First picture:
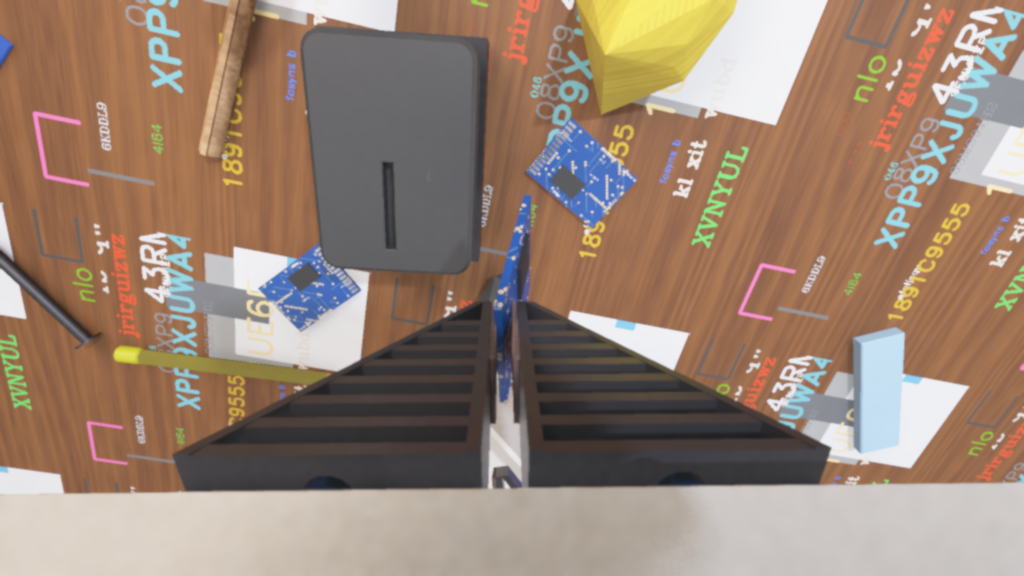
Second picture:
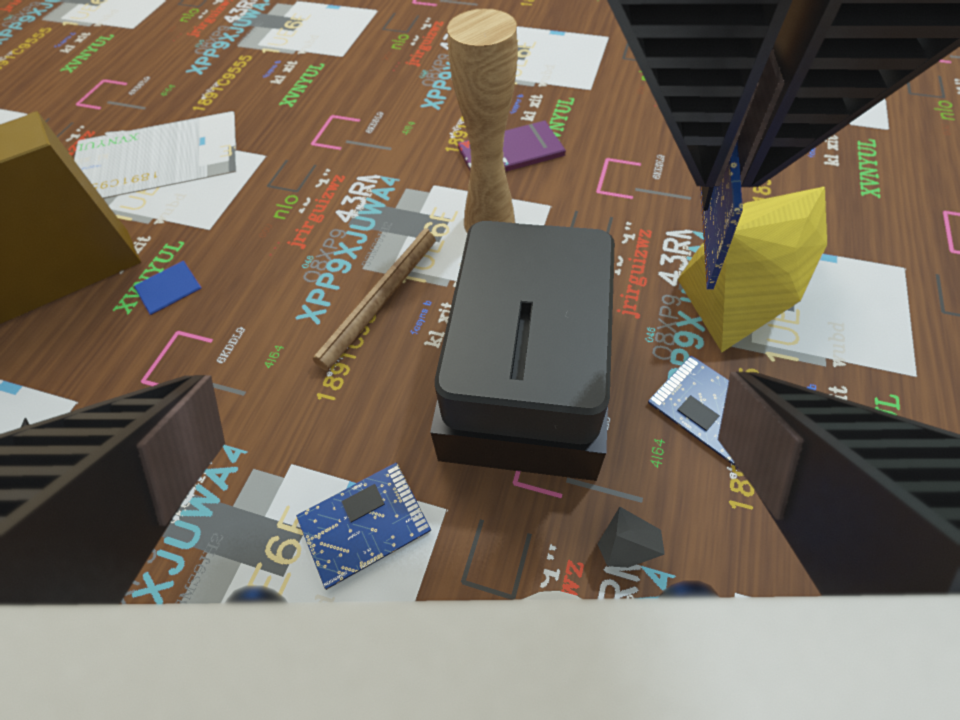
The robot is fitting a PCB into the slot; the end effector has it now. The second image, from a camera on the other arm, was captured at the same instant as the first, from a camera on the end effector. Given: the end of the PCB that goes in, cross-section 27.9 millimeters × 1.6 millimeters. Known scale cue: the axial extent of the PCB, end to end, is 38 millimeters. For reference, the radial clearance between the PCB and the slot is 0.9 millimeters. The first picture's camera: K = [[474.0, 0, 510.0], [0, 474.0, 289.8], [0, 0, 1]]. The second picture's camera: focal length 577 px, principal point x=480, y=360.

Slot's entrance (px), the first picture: x=389, y=207
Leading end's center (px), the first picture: x=527, y=243
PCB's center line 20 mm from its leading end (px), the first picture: x=515, y=296
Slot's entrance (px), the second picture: x=521, y=338
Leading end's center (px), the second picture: x=706, y=236
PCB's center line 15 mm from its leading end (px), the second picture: x=715, y=206
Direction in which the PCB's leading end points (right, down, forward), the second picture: [0.24, 0.26, 0.94]
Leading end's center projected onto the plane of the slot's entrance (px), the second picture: x=665, y=340
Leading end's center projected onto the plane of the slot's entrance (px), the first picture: x=521, y=202
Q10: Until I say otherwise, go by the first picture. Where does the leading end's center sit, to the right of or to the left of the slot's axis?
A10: Right
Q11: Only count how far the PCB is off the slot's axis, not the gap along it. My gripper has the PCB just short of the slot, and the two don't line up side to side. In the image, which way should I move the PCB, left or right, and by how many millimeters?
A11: Left, 44.6 mm
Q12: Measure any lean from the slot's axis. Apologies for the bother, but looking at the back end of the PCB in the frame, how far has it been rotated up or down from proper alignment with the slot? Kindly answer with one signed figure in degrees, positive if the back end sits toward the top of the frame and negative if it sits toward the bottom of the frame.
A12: -18°
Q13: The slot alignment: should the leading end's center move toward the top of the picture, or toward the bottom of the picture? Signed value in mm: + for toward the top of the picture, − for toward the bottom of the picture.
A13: -1.8
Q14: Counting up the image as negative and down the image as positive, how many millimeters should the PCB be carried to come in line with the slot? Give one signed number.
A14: +1.8 mm
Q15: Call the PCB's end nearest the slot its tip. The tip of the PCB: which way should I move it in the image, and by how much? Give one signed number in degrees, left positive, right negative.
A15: 10°
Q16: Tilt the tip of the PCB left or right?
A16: Left
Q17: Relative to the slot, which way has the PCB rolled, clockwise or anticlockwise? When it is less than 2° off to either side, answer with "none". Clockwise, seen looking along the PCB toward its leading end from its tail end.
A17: Anticlockwise
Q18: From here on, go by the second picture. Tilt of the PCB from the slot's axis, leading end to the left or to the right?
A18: Right
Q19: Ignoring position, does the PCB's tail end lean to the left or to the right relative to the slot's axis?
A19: Left
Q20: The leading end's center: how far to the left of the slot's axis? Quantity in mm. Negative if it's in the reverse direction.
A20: -43.5
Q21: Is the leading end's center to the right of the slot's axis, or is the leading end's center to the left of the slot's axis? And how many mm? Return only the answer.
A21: 43.5 mm right
